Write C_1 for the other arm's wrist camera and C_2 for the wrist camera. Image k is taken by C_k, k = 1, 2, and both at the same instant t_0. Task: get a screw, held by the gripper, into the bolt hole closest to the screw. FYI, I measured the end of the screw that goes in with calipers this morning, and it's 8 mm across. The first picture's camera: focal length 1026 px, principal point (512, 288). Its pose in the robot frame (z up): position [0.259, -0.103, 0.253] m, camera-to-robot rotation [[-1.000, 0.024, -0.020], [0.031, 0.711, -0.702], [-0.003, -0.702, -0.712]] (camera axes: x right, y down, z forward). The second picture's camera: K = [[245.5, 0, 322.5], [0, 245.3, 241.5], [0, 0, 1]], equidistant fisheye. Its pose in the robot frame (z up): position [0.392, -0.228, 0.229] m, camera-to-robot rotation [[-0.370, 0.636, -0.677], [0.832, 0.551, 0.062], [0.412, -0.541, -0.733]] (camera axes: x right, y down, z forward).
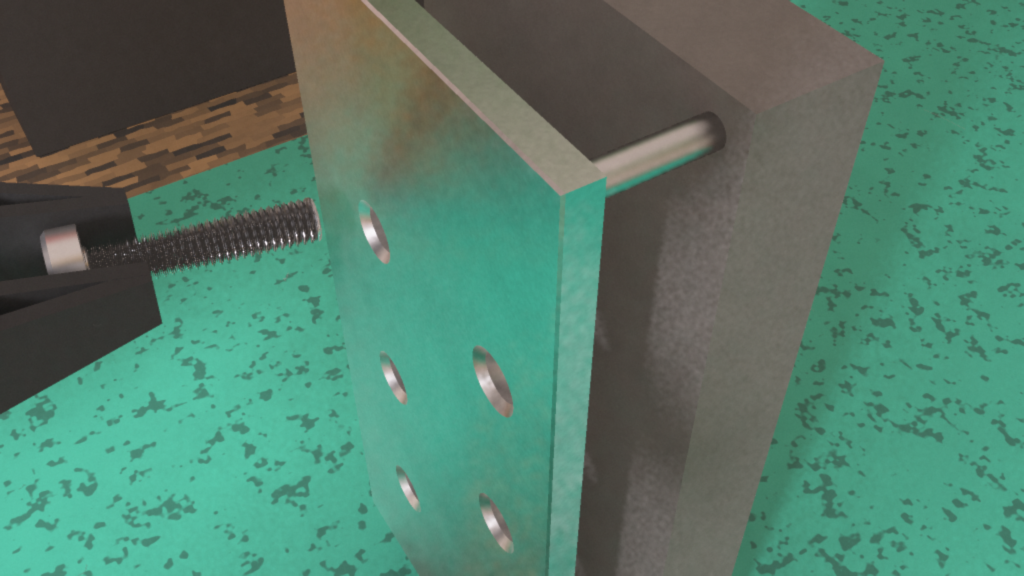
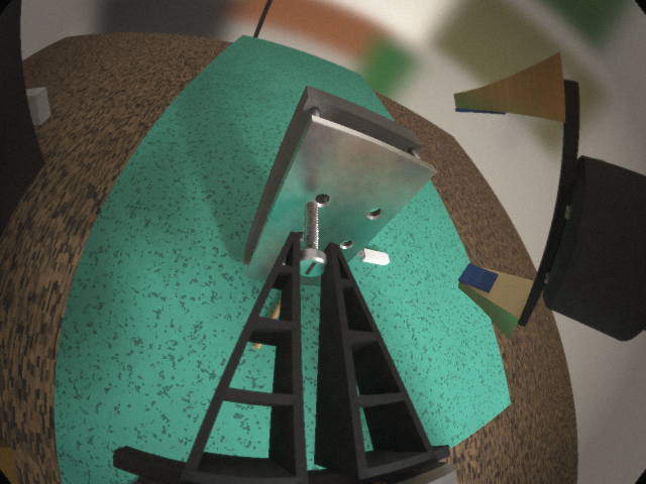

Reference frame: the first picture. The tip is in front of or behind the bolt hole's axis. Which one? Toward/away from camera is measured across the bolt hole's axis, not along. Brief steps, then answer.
The first picture: tip at (315, 219), bolt hole at (374, 232)
The second picture: tip at (311, 206), bolt hole at (322, 200)
Let g be the gap along the axis, d the offset away from the first picture's camera, and s the offset downward in the first picture
s ≈ -5.7 mm
In the first picture it looks 8.4 mm out along the axis: 0.96 g + 0.28 d = 8.4
In the second picture it looks -6.5 mm across the axis (right is positive): -0.97 d + 0.23 s = -6.5
Solving: g = 7.2 mm, d = 5.3 mm
Final answer: Behind

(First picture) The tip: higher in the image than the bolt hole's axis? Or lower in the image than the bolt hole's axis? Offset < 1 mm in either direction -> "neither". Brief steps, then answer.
Tip at (315, 219), bolt hole at (374, 232)
Gap along the axis ≈ 7.2 mm
Pushed straight in, it lands at (353, 204)
Its miss has a component of 33.3 px toward the top of the picture
Scale that way ≈ 5.89 px/mm
Offset = 33.3 / 5.89 = 5.7 mm
Final answer: Higher

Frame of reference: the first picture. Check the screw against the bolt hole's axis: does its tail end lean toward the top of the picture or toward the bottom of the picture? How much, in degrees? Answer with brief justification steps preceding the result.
Tip at (315, 219)
30 mm back along its center line: (133, 260)
If it were straight, that would be at (142, 285)
The difference has a component of 27.3 px toward the top of the picture
At about 6.33 px/mm, that's 27.3 / 6.33 = 4.3 mm
Its tail end leans asin(4.3 / 30) = 8° that way, so its tip points toward the bottom of the picture
Final answer: Up, 8 deg

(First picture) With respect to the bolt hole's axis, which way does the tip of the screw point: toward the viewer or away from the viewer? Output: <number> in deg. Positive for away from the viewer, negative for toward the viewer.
-2

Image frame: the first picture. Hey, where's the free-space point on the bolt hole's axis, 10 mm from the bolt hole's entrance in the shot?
(319, 253)

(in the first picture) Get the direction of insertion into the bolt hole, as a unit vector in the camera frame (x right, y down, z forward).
[0.85, -0.38, 0.37]

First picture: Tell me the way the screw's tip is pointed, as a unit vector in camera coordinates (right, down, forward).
[0.90, -0.24, 0.35]

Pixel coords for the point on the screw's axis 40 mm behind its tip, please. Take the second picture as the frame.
(310, 264)

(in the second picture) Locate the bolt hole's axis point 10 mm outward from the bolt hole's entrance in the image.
(324, 213)

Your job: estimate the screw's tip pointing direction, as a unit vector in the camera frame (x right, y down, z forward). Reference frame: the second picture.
[-0.02, -0.76, 0.66]

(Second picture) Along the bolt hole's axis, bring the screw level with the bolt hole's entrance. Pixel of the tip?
(310, 197)

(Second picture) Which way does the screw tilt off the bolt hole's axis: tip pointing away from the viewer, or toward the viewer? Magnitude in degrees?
Away, 7 deg

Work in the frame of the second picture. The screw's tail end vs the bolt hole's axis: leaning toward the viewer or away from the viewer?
Toward

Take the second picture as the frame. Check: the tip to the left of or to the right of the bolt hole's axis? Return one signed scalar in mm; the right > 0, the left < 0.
-6.7

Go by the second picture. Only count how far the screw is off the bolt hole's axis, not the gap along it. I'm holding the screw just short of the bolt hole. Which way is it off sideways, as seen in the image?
Left.
